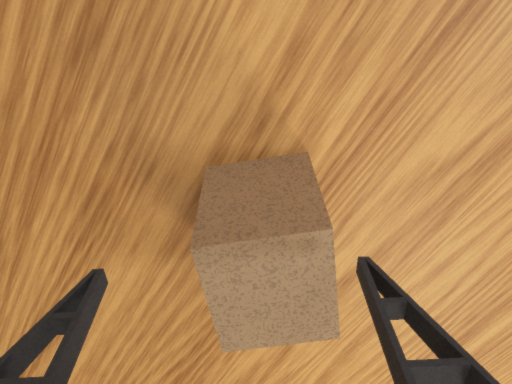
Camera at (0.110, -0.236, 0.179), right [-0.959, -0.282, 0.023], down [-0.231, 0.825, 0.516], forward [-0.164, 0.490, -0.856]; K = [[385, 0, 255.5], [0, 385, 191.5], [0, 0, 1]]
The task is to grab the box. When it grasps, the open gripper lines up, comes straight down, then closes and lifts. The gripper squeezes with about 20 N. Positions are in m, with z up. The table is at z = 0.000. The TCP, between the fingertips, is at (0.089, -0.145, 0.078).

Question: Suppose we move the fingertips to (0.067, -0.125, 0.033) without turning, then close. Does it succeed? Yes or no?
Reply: Yes

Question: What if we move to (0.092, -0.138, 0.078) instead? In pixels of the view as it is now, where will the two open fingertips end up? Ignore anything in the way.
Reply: (95, 287) and (341, 276)

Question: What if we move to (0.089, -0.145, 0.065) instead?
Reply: (116, 252) and (348, 242)
